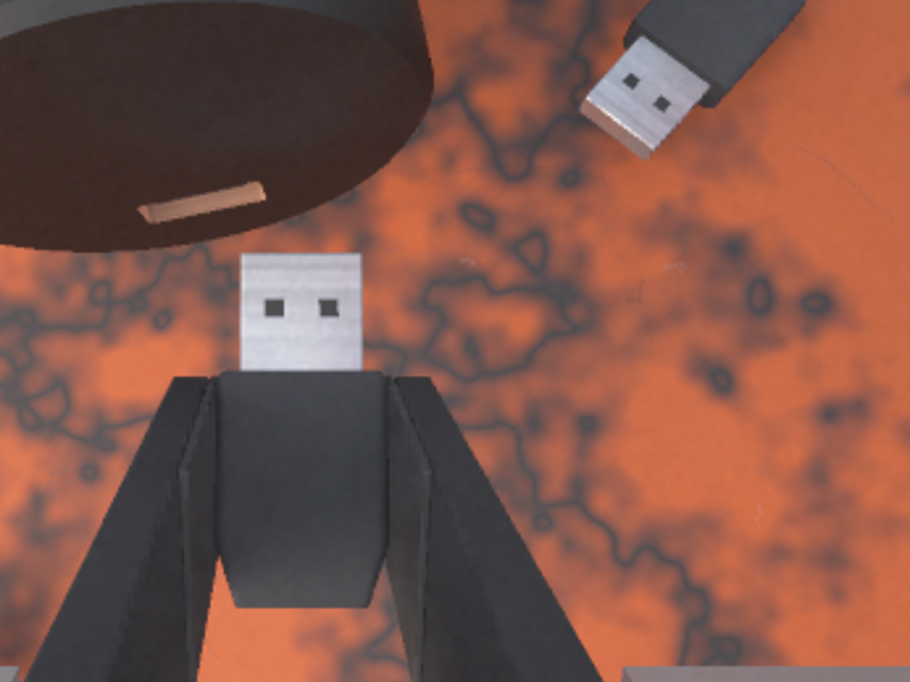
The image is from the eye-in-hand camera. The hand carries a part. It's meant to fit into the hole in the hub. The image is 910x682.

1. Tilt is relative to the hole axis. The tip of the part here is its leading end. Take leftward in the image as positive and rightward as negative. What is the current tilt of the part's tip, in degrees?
-10°

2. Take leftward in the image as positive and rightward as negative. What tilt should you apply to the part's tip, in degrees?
10°

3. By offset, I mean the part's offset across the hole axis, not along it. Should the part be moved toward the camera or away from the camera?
away from the camera

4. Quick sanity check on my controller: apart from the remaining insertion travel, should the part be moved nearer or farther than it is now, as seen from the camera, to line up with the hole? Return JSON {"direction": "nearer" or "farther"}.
{"direction": "farther"}

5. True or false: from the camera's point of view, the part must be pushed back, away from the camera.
True

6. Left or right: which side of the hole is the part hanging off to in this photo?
right

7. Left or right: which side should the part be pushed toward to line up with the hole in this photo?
left
